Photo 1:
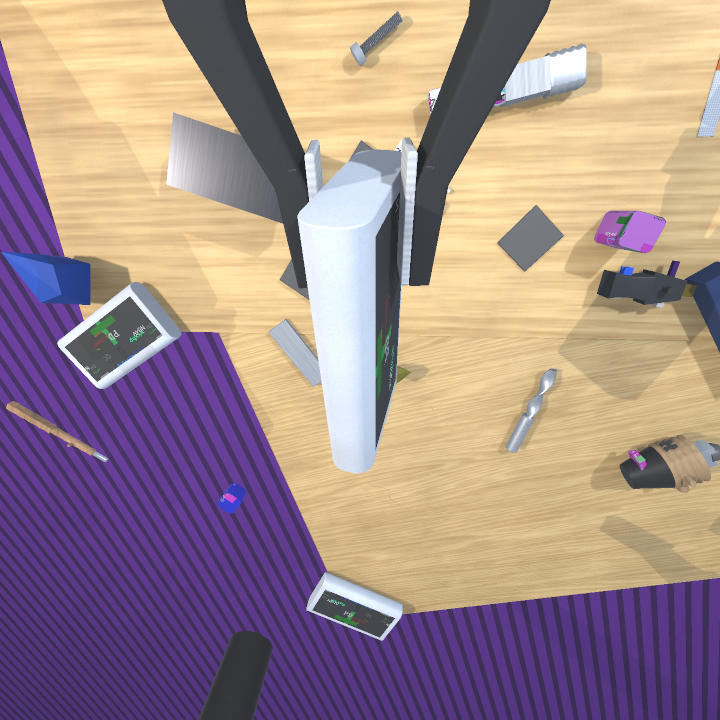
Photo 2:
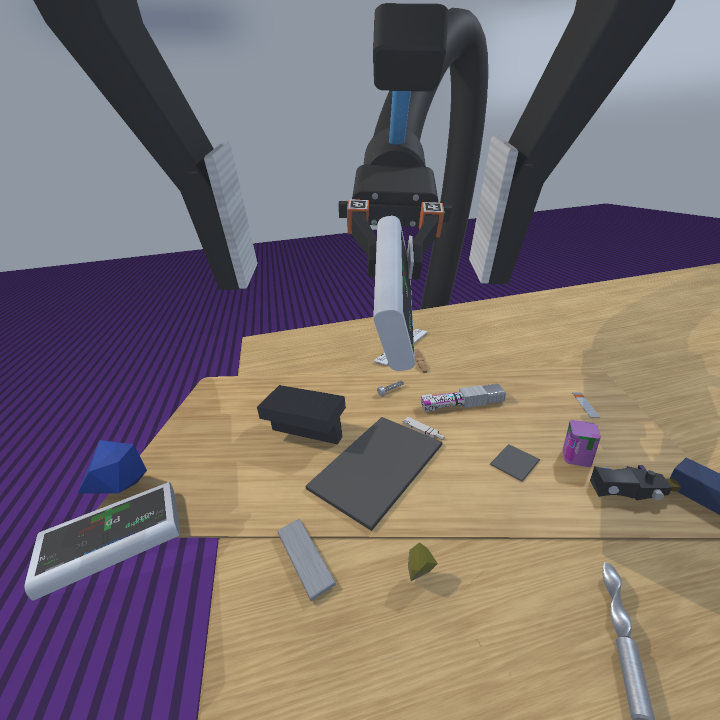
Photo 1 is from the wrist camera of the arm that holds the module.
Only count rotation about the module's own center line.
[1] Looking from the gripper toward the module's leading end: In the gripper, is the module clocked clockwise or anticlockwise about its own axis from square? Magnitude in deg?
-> Clockwise, 16°
